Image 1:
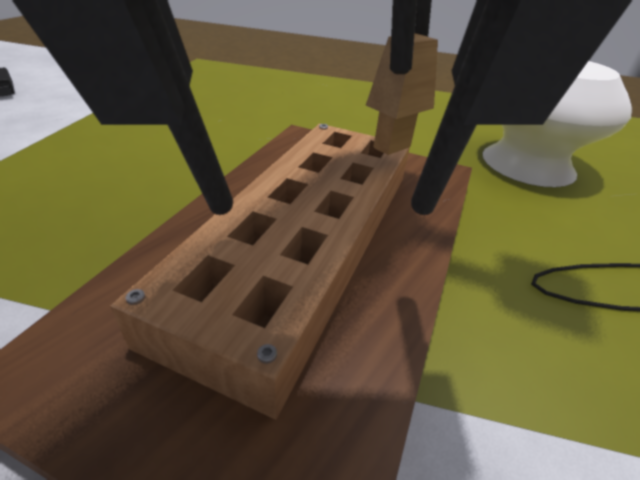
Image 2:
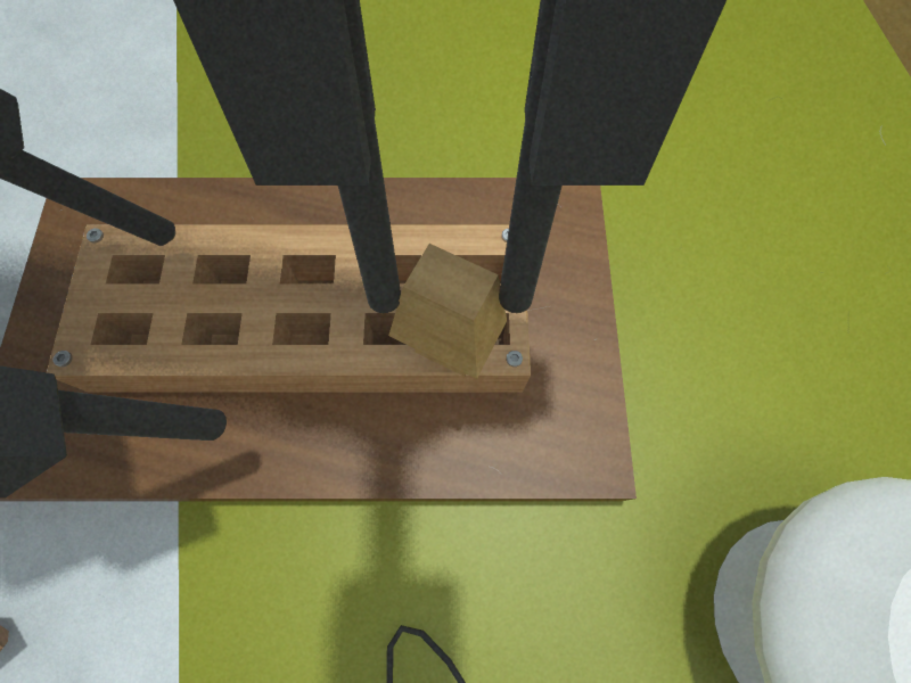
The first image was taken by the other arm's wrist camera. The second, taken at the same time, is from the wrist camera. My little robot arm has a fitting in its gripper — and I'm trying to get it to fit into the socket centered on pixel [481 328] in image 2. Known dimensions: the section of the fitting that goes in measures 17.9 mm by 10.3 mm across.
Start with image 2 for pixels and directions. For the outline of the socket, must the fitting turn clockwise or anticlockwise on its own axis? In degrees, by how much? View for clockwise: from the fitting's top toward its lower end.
27° anticlockwise
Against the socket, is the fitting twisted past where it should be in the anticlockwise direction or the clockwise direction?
clockwise
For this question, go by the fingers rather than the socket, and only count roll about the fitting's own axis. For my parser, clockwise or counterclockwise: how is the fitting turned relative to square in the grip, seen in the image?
clockwise
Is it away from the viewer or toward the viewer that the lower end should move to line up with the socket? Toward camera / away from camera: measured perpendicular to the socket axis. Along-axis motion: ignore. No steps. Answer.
Away
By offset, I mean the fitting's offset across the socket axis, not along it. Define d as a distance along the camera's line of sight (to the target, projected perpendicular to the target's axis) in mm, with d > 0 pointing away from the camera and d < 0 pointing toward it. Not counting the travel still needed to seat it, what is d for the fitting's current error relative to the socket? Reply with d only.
-12
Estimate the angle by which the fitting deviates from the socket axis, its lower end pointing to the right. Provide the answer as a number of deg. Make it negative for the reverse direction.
-1
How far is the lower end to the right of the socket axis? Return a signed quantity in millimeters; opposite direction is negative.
-11
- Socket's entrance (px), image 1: (375, 148)
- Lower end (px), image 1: (392, 147)
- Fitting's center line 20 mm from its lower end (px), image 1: (399, 110)
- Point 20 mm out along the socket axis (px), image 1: (380, 114)
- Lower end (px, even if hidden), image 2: (447, 351)
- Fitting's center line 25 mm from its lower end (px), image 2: (448, 323)
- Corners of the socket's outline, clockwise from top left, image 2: (453, 313), (509, 313), (510, 344), (454, 344)
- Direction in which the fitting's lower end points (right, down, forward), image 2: [-0.02, 0.35, 0.94]
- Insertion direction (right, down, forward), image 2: [0.00, 0.35, 0.94]
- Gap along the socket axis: 9 mm
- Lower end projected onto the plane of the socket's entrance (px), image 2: (447, 360)
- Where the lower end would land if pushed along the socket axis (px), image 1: (389, 162)
